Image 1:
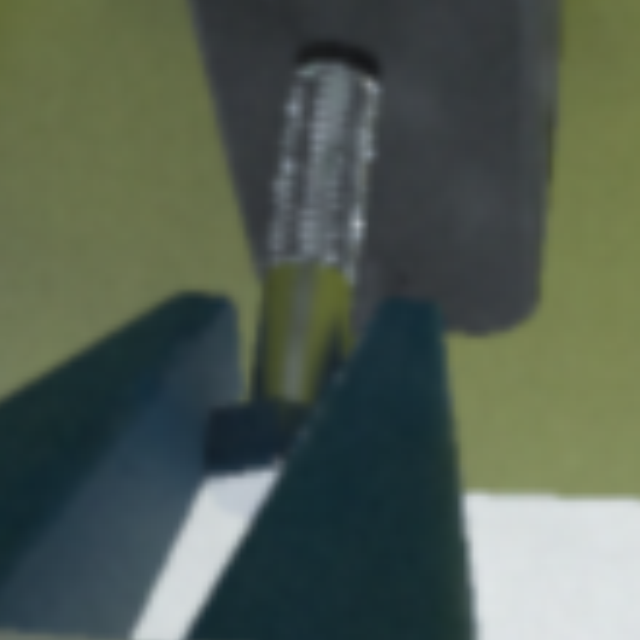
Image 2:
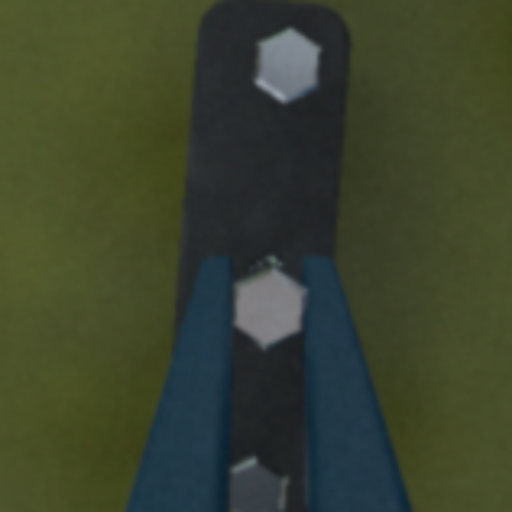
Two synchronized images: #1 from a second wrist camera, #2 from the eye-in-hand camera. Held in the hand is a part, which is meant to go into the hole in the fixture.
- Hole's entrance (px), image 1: (337, 66)
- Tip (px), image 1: (334, 87)
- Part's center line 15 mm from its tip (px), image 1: (304, 317)
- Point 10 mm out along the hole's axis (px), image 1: (311, 217)
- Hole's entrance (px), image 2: (267, 274)
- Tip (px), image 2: (267, 274)
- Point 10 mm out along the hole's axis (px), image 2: (270, 282)
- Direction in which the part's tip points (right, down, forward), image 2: [0.00, 0.04, 1.00]
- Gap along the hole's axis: 1 mm
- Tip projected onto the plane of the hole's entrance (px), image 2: (267, 273)
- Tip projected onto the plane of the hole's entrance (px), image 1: (338, 67)

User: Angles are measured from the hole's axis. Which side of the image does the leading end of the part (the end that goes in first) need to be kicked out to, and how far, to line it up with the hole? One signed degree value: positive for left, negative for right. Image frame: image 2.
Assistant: 2°

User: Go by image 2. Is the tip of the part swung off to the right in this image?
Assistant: Yes.

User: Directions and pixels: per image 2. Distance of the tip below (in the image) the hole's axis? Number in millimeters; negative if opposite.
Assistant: 0
